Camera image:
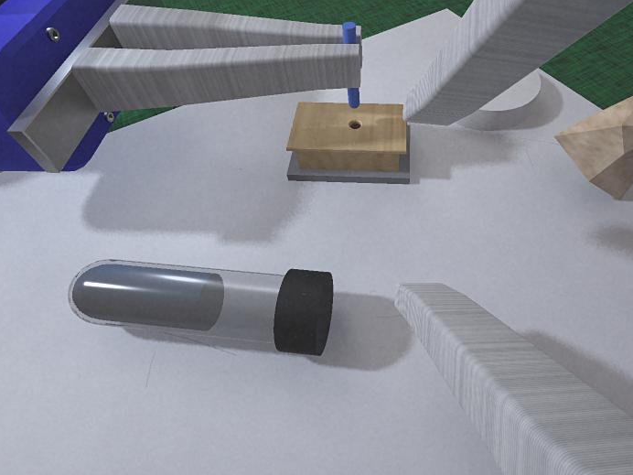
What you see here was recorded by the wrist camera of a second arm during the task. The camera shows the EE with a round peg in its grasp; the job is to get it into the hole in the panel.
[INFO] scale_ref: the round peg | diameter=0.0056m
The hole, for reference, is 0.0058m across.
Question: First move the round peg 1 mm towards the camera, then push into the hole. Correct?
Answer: Yes. It's already straight, so go ahead.
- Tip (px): (354, 107)
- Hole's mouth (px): (355, 124)
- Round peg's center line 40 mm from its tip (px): (349, 30)
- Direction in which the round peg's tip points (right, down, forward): [0.02, 0.60, 0.80]
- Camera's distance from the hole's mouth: 21.4 cm
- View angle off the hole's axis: 49 degrees
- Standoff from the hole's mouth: 10 mm
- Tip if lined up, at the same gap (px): (354, 108)
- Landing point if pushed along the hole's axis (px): (355, 123)
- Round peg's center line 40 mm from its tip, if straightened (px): (349, 30)
